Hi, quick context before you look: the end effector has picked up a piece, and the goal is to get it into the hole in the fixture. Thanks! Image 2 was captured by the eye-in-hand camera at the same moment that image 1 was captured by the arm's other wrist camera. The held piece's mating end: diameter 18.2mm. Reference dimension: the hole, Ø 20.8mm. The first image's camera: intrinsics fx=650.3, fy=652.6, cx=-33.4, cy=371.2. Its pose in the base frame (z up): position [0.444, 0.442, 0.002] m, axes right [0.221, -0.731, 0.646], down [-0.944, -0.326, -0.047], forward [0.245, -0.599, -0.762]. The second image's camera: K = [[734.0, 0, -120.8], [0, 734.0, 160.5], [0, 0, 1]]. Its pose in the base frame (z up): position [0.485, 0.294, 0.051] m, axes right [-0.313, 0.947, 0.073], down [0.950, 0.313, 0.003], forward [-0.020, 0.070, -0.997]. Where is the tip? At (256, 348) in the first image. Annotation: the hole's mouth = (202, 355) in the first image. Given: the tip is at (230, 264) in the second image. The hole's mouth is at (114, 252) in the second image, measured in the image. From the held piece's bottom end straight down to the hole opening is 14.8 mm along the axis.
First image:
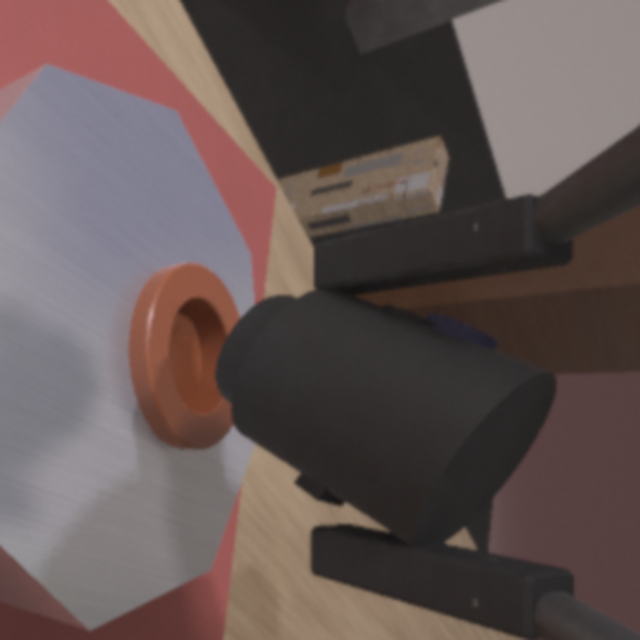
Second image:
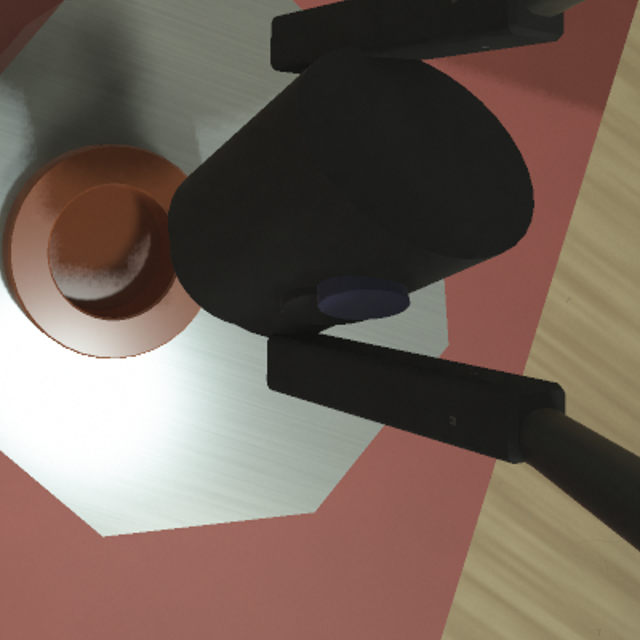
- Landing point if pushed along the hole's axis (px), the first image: (170, 354)
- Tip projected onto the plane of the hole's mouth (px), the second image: (178, 250)
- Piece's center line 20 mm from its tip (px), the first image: (383, 413)
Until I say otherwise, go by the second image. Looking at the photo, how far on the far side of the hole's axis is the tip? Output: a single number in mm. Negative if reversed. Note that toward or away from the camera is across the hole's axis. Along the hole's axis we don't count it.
+9.8
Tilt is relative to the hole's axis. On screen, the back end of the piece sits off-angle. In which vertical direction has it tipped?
Up
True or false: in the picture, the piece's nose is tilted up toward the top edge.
False
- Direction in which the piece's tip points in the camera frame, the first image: [-0.49, -0.45, 0.74]
